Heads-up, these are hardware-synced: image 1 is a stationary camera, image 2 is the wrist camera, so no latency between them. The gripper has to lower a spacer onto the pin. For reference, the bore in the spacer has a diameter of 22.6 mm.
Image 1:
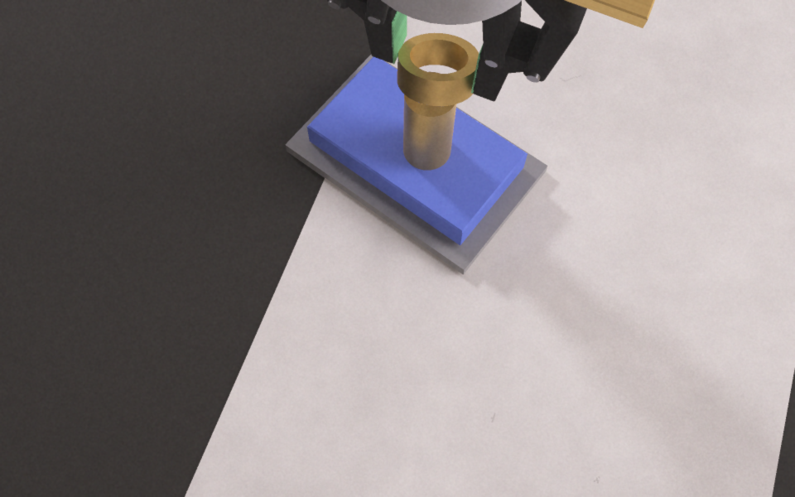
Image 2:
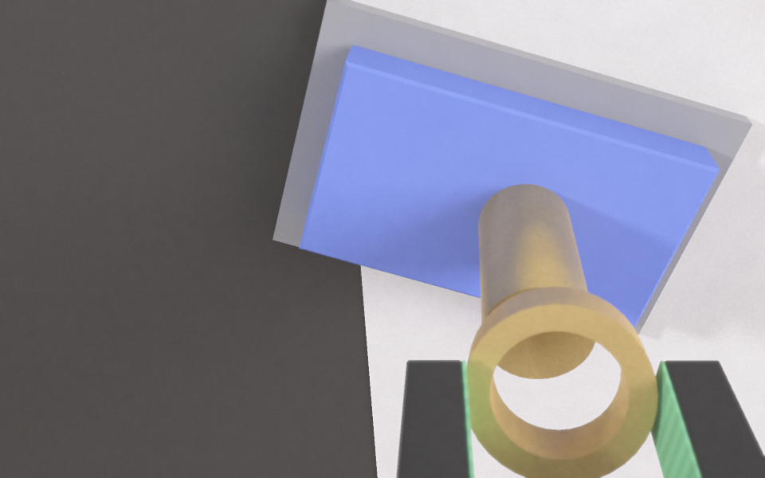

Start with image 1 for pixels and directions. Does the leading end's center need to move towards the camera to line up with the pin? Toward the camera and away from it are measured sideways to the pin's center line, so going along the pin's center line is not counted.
No

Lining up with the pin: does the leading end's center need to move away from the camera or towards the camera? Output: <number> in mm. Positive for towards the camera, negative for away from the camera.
-1

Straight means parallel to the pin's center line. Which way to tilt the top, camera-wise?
Toward the camera.

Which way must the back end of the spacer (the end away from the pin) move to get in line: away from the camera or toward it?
Toward it
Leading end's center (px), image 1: (436, 81)
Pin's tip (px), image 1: (430, 94)
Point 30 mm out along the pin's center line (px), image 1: (434, 49)
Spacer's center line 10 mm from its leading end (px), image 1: (438, 60)
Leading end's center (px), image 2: (555, 371)
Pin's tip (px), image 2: (538, 335)
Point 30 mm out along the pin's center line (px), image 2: (554, 447)
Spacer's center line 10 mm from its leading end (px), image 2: (557, 391)
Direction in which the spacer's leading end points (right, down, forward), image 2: [0.18, -0.19, 0.97]
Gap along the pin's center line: 10 mm
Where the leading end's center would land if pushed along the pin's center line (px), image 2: (550, 336)
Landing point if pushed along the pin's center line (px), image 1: (435, 96)
